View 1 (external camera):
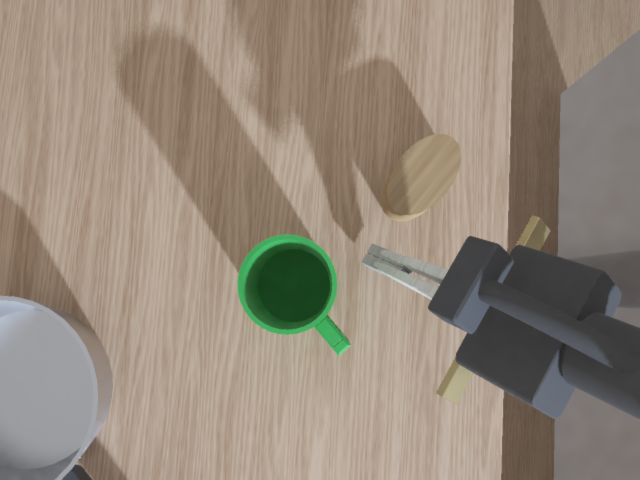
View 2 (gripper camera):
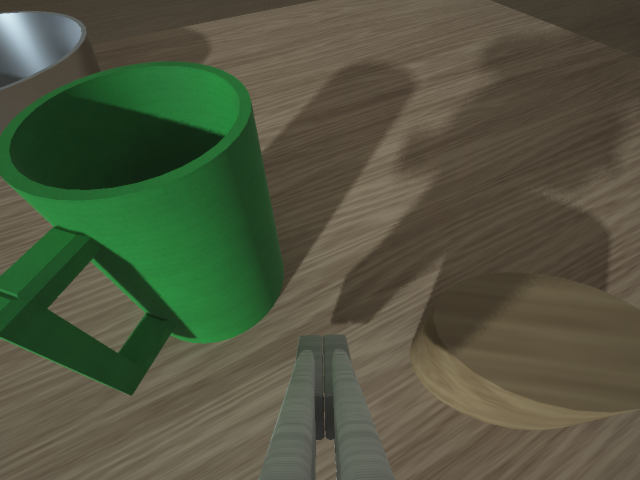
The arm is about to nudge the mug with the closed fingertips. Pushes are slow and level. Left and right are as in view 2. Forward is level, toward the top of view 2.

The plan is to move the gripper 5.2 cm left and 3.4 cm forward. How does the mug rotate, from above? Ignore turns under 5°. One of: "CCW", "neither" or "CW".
neither

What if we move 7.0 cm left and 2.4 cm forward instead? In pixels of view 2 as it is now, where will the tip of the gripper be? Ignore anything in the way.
(167, 297)
